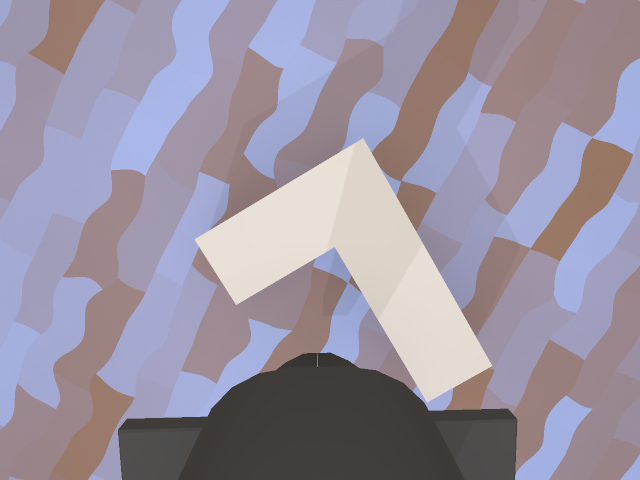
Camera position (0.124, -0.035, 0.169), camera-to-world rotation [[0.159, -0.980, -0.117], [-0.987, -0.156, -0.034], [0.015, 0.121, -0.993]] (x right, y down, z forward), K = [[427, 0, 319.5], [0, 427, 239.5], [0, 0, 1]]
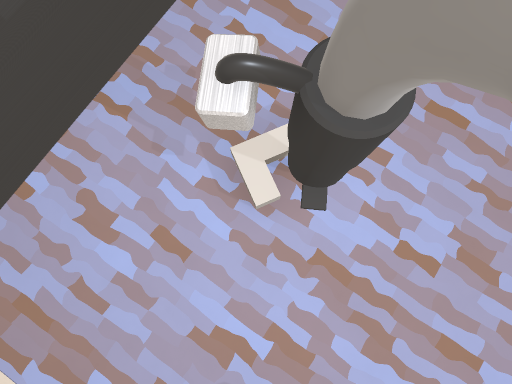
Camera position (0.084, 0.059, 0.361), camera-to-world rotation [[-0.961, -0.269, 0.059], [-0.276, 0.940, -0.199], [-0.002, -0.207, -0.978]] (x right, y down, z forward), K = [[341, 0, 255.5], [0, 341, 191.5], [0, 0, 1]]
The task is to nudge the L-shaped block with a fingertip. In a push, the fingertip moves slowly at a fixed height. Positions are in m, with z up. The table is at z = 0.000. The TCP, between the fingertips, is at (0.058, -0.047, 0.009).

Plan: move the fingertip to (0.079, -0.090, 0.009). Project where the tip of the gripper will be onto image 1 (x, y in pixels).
(436, 325)

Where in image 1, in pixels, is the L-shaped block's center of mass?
(354, 261)

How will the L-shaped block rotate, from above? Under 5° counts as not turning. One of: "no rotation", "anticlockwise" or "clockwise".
anticlockwise

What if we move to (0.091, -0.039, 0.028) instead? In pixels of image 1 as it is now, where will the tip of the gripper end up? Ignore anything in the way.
(309, 288)
